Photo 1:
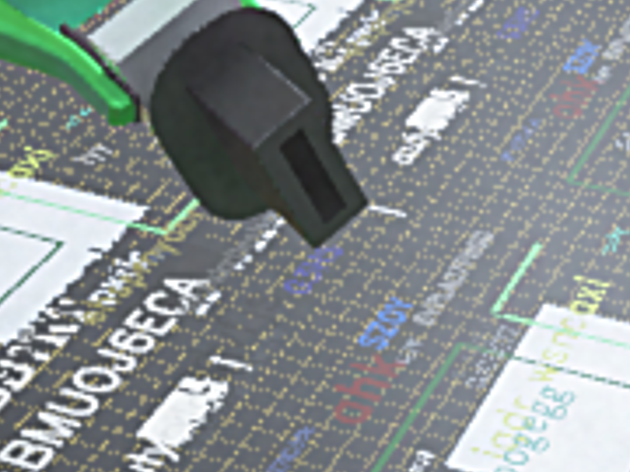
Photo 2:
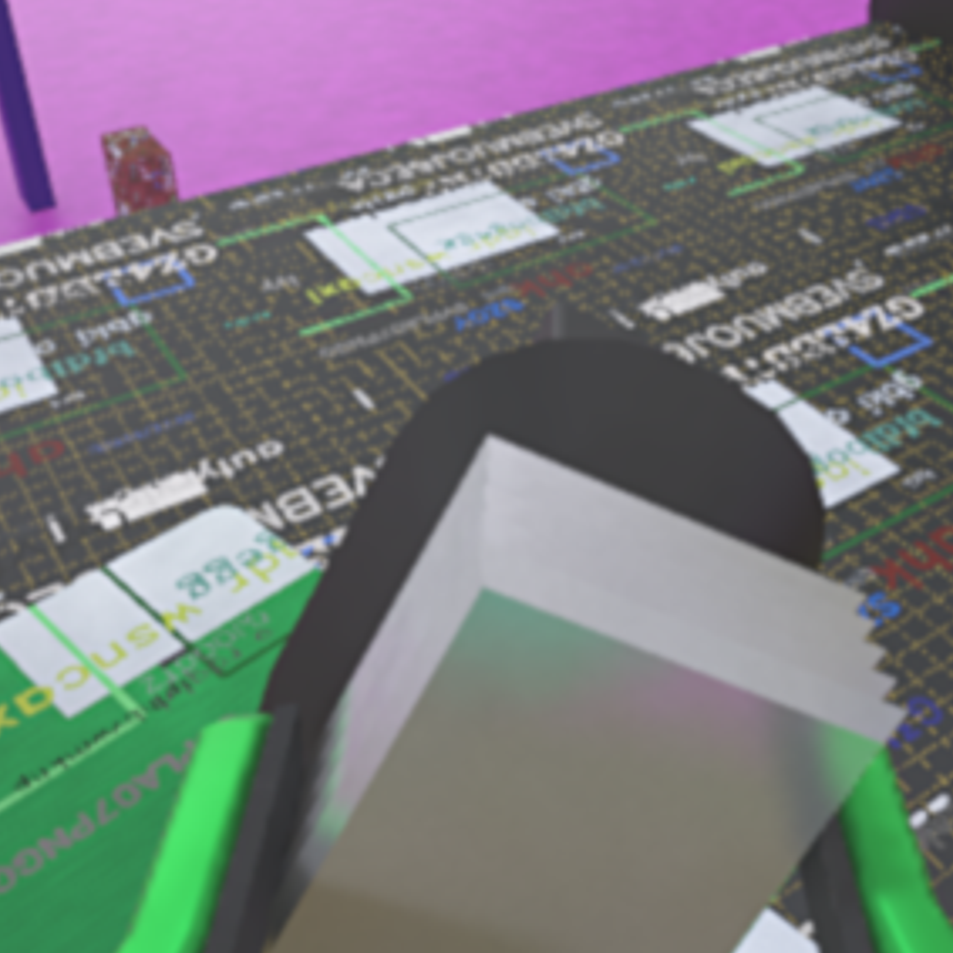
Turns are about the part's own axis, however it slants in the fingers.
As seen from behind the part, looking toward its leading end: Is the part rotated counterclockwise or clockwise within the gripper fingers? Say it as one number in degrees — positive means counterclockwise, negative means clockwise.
-27

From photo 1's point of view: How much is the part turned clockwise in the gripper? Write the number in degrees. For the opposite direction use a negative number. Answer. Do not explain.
-27

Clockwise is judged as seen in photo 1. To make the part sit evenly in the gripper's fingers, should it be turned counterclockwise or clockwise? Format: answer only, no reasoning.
Clockwise

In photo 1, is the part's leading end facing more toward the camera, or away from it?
Toward
